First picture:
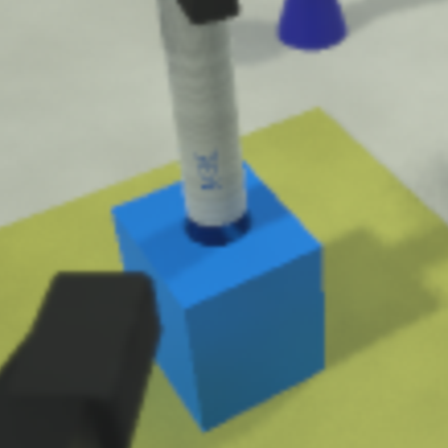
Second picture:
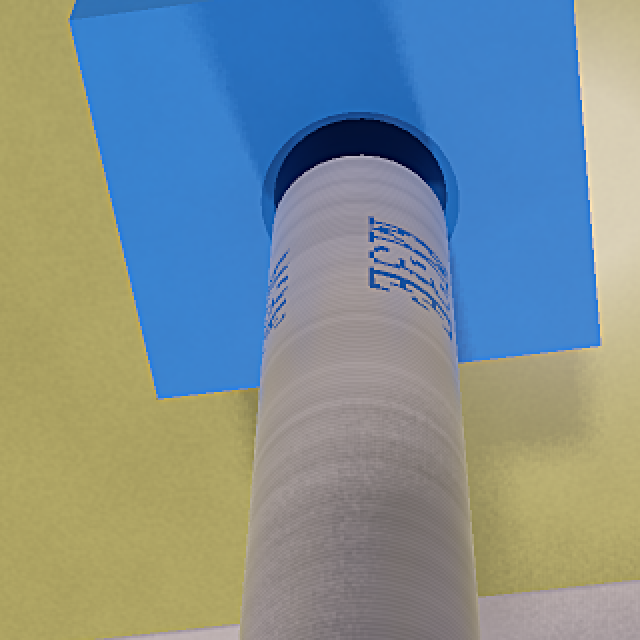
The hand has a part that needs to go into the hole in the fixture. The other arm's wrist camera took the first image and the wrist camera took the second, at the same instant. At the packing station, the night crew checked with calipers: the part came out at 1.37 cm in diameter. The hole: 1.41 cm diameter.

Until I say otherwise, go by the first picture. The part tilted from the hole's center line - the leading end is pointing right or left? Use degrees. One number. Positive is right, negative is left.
0
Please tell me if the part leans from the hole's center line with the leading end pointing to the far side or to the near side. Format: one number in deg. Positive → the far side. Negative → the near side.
0
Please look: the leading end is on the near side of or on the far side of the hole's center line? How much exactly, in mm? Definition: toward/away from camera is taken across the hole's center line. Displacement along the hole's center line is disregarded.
0 mm
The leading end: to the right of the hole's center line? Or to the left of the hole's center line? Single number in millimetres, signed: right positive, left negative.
0
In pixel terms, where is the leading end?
(216, 205)
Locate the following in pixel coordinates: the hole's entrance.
(218, 223)
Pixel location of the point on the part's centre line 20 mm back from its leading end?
(208, 136)
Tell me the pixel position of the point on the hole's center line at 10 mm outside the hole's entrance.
(214, 190)
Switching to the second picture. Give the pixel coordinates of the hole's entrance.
(360, 204)
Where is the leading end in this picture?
(359, 235)
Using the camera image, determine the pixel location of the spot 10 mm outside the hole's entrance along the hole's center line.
(360, 262)
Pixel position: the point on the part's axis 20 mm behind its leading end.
(359, 366)
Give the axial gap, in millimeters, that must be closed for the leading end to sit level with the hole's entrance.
5 mm
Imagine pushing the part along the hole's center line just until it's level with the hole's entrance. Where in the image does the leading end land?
(359, 205)
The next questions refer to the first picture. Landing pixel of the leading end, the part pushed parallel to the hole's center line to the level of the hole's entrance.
(218, 223)
